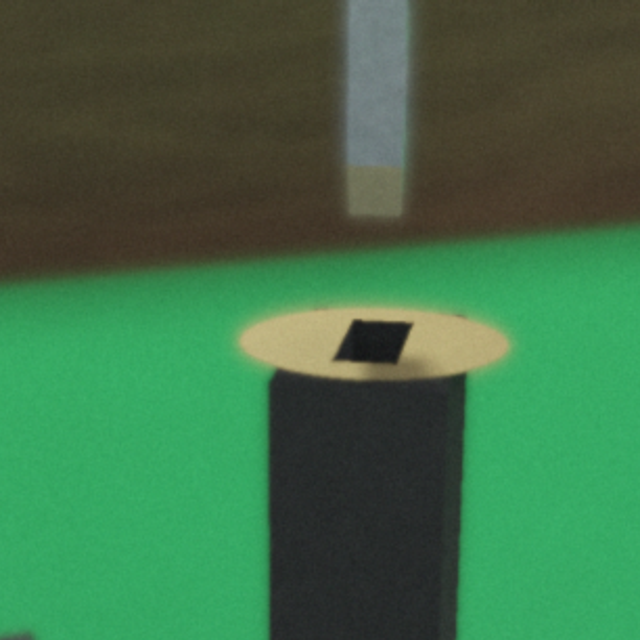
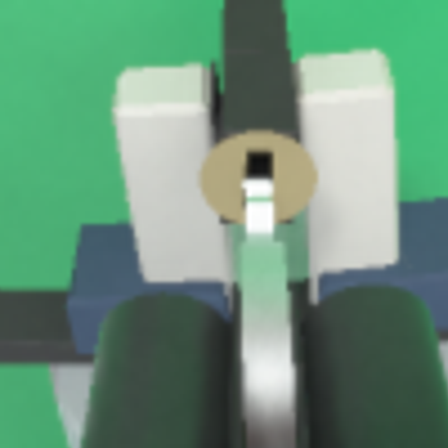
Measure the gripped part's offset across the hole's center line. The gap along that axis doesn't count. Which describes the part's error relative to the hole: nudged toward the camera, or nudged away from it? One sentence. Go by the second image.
It's nudged toward the camera.
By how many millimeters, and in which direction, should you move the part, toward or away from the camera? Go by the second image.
2.4 mm away from the camera
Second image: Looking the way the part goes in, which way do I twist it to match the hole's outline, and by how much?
Clockwise, 5°
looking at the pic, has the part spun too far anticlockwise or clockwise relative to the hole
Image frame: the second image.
anticlockwise
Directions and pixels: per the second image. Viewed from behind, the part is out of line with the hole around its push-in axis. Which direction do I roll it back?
Clockwise
